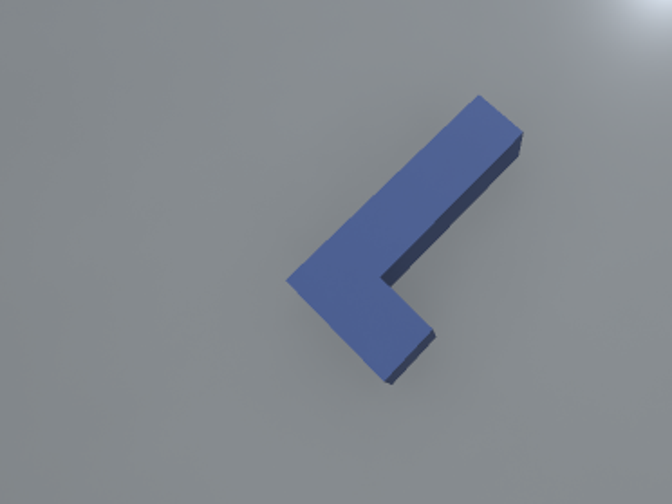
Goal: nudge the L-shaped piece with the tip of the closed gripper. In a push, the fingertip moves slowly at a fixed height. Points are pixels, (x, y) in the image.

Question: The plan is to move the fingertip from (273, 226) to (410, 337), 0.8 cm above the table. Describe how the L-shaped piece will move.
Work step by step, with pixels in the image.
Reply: In the image, it goes mostly right.
The center of mass is at (407, 236).
The push's line passes below the center of mass.
Pushing right, below the center of mass, turns it counterclockwise.
Answer: It slides, and turns counterclockwise by about 50° (seen from above).
